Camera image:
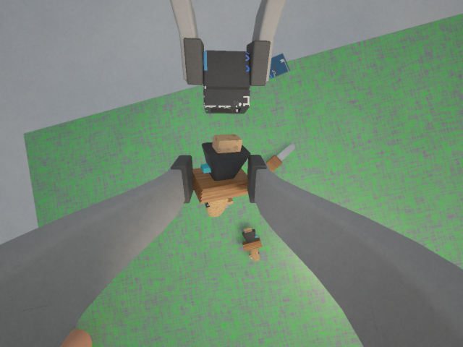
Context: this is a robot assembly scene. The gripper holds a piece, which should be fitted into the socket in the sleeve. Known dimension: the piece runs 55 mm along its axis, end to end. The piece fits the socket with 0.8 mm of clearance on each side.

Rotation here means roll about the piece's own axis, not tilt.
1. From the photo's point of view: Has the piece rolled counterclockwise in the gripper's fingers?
yes
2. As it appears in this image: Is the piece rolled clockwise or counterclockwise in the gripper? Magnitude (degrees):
25 deg counterclockwise
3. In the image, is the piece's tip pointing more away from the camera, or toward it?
toward
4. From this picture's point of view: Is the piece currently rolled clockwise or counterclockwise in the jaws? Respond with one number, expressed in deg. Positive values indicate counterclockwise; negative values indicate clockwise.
25
